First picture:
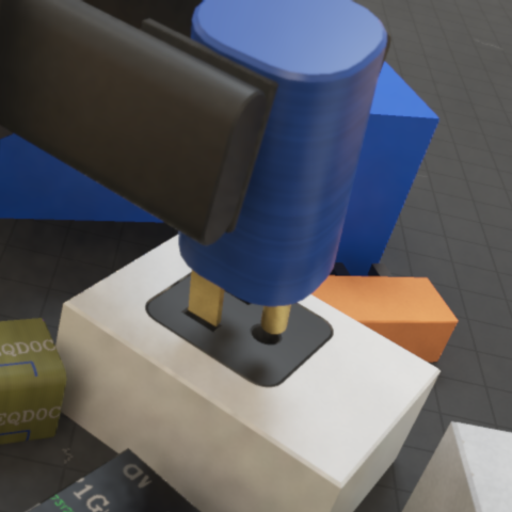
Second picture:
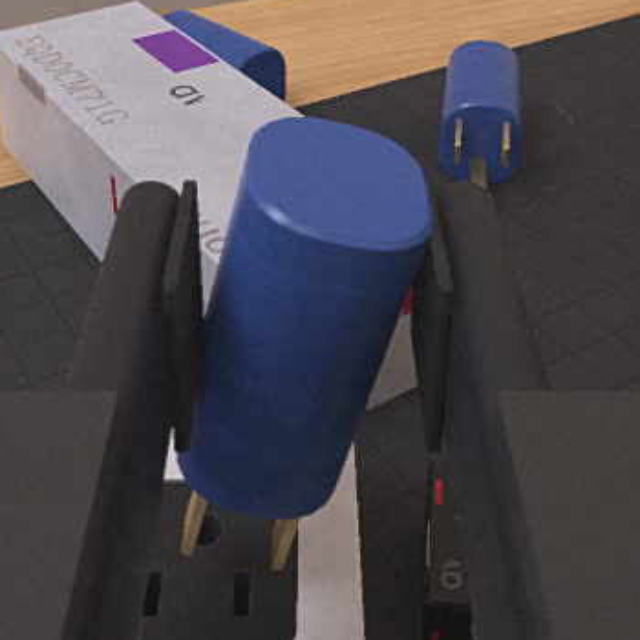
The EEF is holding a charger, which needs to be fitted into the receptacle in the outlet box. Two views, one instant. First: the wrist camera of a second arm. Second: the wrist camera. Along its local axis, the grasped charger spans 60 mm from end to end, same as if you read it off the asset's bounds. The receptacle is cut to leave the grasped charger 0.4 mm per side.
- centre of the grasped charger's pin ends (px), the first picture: [246, 310]
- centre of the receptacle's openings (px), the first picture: [241, 318]
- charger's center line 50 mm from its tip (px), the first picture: [280, 84]
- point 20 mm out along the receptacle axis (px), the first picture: [268, 234]
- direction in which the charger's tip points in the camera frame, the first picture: [-0.03, 0.68, 0.73]
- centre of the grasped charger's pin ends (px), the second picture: [234, 514]
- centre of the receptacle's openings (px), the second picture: [200, 560]
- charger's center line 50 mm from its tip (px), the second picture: [319, 242]
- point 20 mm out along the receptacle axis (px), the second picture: [193, 459]
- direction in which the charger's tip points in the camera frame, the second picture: [-0.24, 0.86, 0.46]
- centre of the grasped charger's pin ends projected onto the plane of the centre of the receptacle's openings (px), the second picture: [236, 545]
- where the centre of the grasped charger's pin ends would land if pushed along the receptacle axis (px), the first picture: [238, 336]
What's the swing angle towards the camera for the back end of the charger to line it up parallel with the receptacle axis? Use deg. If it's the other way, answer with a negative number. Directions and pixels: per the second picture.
-3.4
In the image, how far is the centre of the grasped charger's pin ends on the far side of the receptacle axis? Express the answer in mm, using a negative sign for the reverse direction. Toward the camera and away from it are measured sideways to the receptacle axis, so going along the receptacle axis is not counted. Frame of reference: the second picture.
2.0
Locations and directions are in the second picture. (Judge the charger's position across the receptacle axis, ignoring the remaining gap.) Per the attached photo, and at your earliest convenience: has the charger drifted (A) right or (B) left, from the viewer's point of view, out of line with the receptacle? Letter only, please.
A
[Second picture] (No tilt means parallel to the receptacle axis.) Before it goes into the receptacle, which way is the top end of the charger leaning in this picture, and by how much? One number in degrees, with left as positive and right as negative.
-13.7°
